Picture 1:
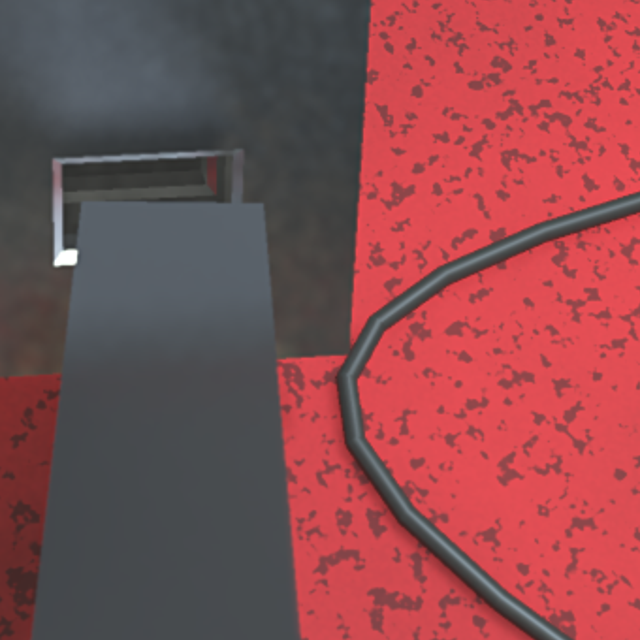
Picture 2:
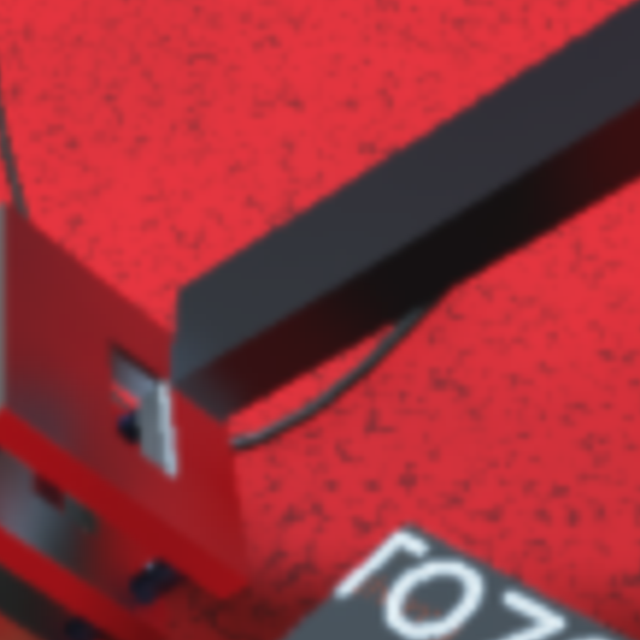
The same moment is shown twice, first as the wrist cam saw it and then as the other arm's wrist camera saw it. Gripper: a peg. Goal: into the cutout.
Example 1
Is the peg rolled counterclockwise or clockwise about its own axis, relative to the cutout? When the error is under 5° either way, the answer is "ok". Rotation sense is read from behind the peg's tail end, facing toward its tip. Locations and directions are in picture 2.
ok
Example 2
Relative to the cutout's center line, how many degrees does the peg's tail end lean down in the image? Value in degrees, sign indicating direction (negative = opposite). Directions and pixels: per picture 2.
5
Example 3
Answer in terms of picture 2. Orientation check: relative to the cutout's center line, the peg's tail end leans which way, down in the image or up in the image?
Down
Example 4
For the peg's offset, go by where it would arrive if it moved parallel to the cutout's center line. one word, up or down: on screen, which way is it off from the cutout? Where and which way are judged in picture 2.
up
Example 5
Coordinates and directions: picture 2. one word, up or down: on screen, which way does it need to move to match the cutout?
down
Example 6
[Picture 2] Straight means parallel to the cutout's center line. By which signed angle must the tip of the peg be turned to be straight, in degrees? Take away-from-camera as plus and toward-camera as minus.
-7°
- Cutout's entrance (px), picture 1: [148, 207]
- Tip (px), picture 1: [171, 247]
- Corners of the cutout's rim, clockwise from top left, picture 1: [62, 167], [234, 158], [232, 246], [63, 255]
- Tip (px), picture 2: [197, 355]
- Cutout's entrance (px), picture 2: [141, 406]
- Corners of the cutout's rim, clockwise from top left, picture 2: [112, 343], [163, 382], [172, 470], [119, 432]
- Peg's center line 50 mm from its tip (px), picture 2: [482, 183]
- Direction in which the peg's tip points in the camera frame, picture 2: [-0.77, 0.51, 0.40]
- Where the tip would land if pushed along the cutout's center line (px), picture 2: [138, 400]
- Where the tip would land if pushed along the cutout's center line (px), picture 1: [156, 202]
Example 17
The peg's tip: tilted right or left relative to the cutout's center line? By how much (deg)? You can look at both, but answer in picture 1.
Right, 9°
